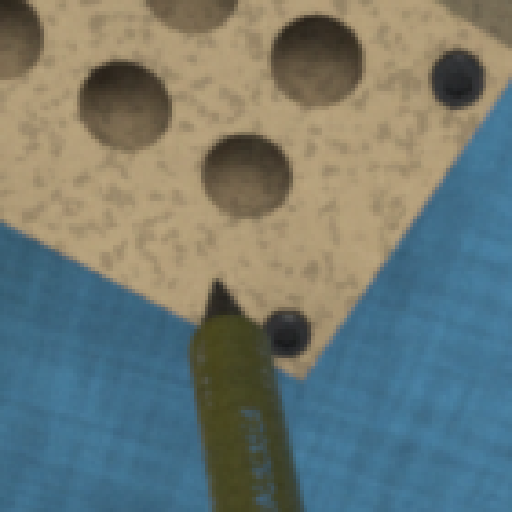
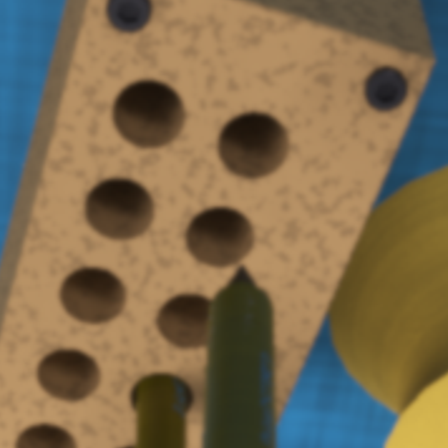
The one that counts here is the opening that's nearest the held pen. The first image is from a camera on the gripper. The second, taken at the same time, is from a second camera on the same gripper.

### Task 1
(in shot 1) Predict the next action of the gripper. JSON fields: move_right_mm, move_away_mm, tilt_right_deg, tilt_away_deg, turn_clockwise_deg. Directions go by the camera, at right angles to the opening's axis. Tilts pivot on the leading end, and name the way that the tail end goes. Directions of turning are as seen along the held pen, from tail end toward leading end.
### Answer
{"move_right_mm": 2.3, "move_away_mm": 2.8, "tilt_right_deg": -8, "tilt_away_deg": 1, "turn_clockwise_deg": 0}
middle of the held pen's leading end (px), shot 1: (217, 281)
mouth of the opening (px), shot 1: (246, 176)
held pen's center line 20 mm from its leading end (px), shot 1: (236, 387)
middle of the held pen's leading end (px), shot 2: (242, 267)
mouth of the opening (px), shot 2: (253, 145)
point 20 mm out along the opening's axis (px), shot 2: (258, 217)
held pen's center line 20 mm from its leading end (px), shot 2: (241, 336)
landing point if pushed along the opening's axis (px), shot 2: (236, 162)
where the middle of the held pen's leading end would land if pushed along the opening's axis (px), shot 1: (228, 152)

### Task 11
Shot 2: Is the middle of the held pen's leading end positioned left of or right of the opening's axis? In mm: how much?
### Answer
left, 2.6 mm

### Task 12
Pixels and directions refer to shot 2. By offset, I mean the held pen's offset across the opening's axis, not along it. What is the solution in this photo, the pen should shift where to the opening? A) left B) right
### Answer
B
